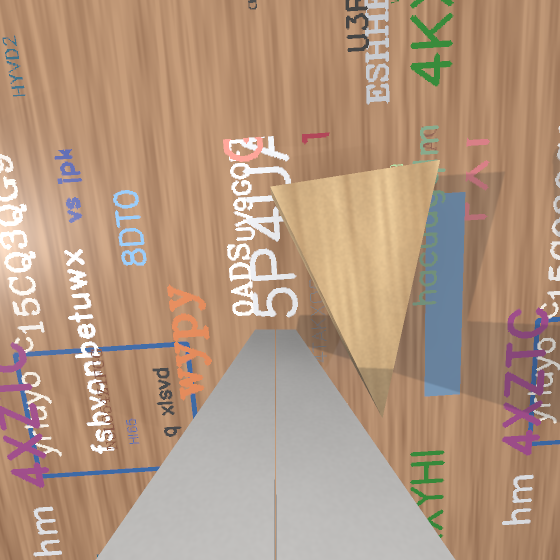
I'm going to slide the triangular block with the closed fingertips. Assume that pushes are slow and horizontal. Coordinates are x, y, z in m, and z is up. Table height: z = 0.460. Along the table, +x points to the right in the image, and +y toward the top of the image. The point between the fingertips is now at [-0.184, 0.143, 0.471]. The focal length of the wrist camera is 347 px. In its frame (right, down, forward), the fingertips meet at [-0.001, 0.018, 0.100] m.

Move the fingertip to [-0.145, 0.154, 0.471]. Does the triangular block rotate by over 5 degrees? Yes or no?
Yes
